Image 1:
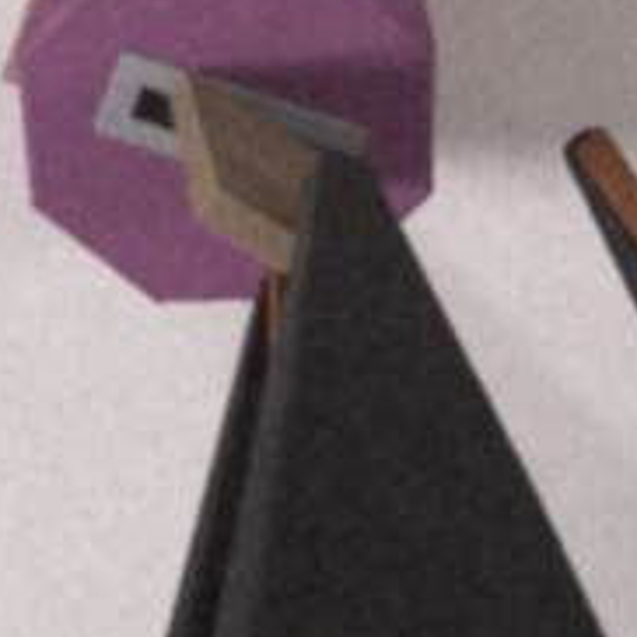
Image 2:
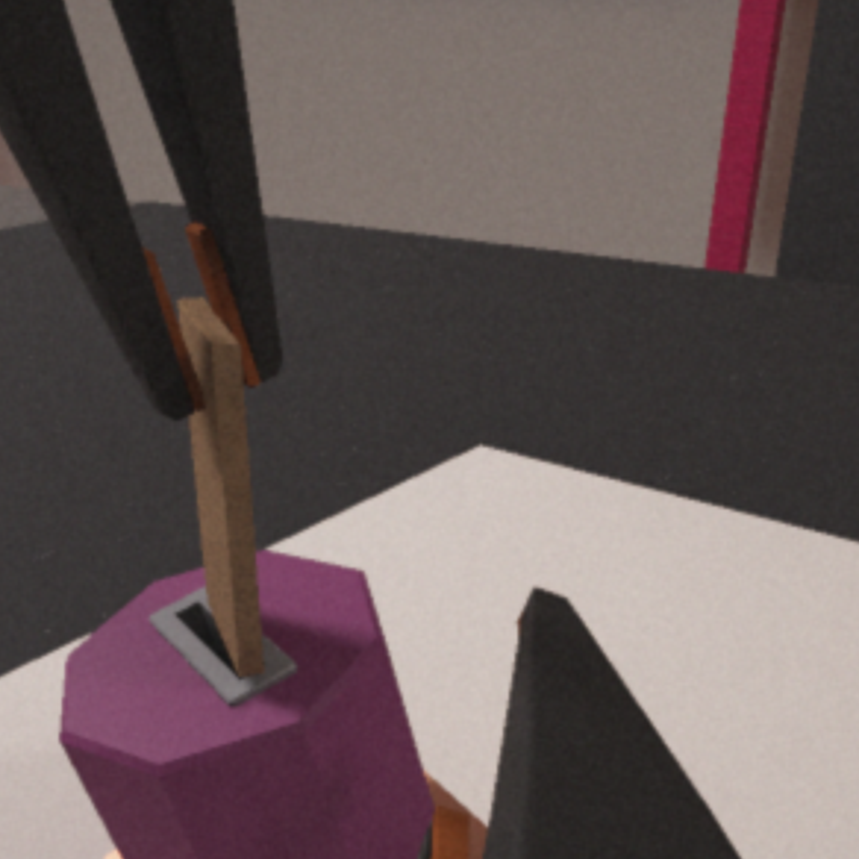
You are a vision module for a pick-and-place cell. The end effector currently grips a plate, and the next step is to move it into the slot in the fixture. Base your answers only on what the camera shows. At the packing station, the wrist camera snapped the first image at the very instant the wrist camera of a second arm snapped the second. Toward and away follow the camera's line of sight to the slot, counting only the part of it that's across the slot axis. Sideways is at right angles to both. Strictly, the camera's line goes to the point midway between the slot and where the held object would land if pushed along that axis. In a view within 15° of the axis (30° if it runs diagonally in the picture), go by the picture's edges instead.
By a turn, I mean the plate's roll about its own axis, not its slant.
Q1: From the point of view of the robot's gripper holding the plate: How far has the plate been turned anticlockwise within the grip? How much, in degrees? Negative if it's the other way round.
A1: -14
